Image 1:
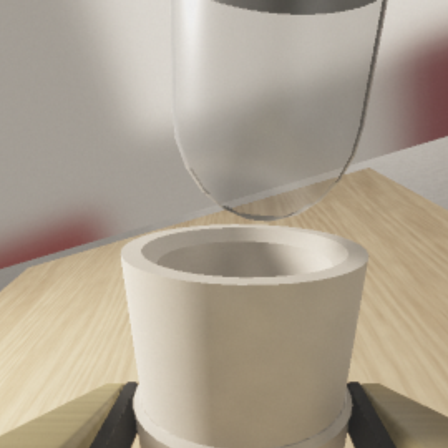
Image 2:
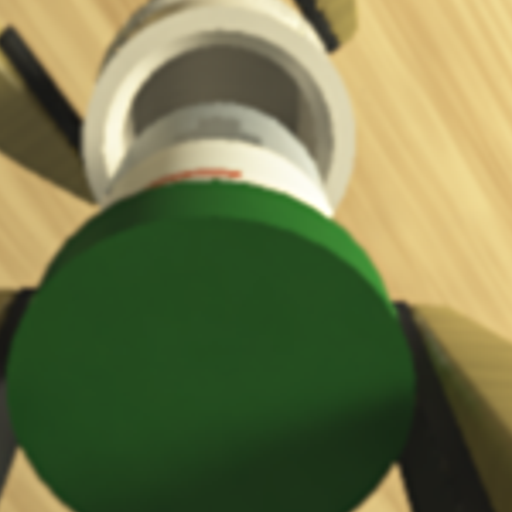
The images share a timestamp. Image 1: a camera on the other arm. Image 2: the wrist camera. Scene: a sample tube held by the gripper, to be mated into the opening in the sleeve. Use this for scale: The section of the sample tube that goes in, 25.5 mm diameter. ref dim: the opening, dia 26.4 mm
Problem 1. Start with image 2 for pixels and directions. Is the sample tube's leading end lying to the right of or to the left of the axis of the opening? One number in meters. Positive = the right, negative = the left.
0.000
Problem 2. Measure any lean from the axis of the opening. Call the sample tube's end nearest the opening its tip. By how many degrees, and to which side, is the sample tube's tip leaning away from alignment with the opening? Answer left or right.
2 degrees, right
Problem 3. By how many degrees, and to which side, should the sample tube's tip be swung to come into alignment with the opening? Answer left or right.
2 degrees, left
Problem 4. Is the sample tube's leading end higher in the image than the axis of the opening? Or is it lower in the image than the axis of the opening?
lower
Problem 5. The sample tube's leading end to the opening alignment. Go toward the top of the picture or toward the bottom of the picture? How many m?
up, 0.003 m
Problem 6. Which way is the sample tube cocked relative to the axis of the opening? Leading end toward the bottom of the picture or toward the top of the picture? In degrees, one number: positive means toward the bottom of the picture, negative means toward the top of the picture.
-3
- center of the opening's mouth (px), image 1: (244, 247)
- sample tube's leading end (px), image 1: (259, 218)
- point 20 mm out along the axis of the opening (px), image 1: (246, 79)
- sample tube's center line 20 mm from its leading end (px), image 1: (274, 46)
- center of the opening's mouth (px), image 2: (219, 149)
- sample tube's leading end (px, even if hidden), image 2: (216, 180)
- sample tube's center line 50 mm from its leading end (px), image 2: (209, 388)
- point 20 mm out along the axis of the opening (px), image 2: (224, 191)
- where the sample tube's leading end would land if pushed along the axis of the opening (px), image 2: (215, 173)
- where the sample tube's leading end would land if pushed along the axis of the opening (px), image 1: (258, 243)
